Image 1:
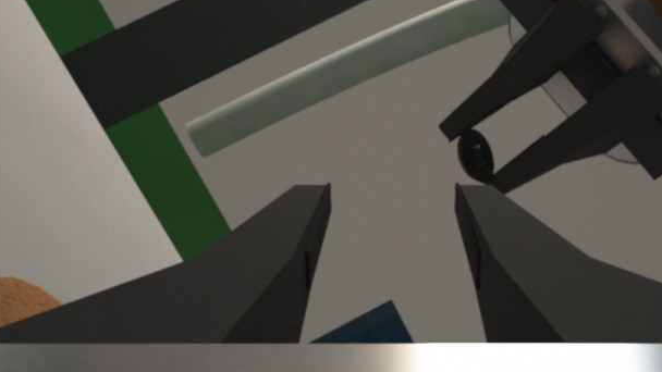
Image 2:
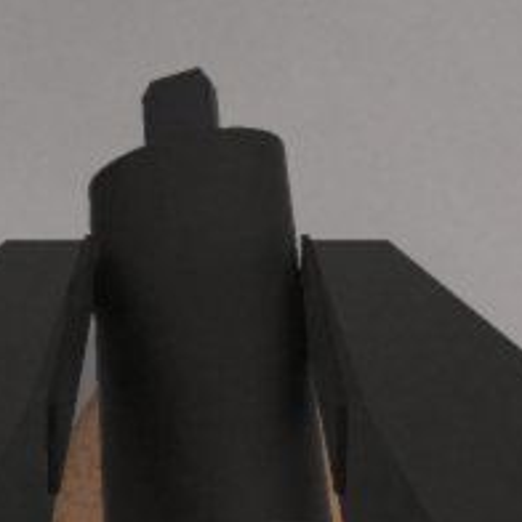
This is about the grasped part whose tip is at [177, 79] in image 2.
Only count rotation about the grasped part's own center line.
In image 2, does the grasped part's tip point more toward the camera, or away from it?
away

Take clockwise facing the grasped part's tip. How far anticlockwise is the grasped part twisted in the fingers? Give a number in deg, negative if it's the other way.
-21

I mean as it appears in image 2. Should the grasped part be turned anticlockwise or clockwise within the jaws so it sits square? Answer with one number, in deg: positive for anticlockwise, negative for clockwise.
-21
